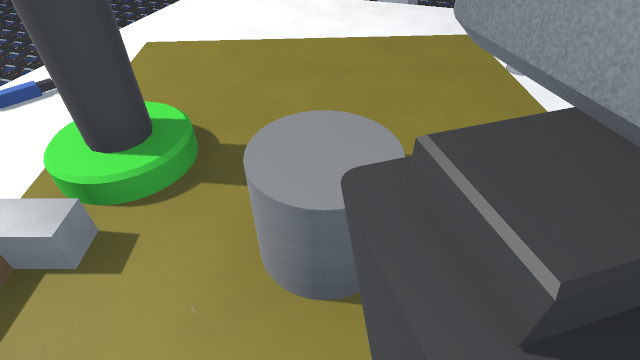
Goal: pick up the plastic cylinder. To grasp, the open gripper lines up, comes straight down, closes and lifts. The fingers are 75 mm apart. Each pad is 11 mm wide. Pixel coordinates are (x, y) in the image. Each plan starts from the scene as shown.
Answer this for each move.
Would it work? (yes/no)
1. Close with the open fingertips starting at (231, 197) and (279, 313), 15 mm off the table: no
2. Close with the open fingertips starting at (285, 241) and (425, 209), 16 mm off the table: no
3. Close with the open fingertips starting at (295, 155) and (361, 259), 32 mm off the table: yes
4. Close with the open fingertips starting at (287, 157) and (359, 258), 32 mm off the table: yes
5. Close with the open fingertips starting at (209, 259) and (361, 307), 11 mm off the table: no
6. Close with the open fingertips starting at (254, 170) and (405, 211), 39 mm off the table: yes
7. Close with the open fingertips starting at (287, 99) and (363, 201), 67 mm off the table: no
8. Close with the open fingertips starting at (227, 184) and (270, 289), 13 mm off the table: no
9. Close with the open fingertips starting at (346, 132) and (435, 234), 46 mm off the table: no
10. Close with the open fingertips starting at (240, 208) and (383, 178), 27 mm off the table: yes
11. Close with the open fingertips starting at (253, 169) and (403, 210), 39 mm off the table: yes
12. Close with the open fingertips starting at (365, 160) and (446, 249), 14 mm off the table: no
